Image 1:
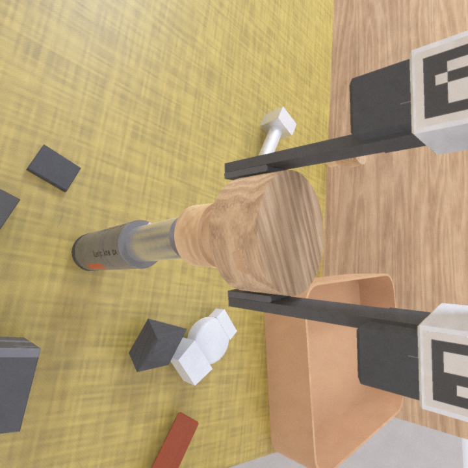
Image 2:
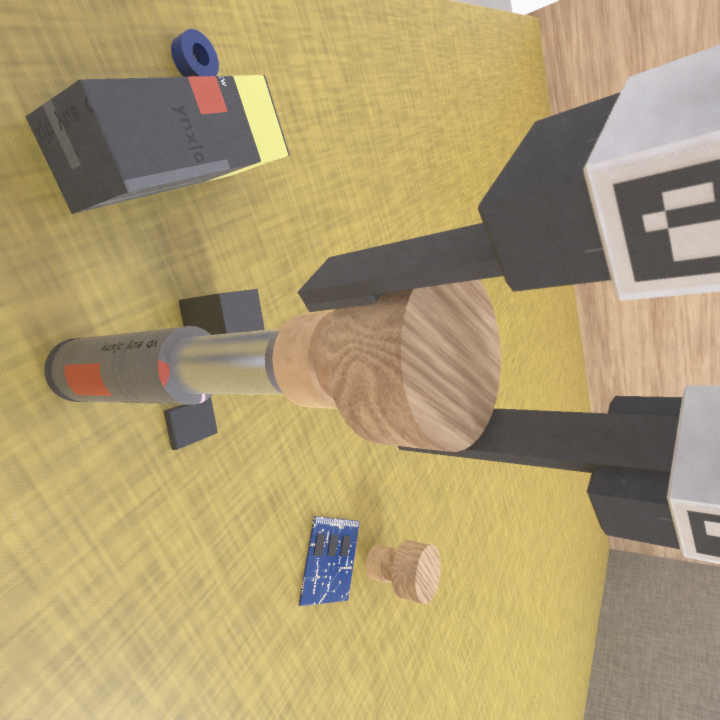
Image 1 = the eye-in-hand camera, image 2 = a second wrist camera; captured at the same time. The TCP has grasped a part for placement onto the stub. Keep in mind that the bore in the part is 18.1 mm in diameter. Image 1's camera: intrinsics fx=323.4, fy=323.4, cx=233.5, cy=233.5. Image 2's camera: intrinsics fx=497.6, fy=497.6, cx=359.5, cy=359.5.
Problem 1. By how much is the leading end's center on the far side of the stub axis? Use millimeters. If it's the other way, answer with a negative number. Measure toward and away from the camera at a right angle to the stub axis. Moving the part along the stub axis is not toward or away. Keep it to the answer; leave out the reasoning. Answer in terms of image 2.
-0.1
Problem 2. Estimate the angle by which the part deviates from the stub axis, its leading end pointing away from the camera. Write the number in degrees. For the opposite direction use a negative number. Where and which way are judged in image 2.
7
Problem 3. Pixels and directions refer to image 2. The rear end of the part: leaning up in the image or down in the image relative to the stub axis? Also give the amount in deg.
0°
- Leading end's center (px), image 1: (198, 235)
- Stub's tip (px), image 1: (187, 236)
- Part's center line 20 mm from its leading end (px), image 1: (236, 234)
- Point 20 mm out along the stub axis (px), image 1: (219, 231)
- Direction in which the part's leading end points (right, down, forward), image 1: [-0.75, 0.02, 0.66]
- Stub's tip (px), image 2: (288, 361)
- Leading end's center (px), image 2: (308, 360)
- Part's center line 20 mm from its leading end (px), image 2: (368, 358)
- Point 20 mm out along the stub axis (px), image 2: (350, 358)
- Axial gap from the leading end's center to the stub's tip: 7.0 mm
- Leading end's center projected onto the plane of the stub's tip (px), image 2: (288, 361)
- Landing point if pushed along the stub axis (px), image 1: (187, 237)
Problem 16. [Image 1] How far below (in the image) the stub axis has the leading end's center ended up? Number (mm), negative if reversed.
0.2
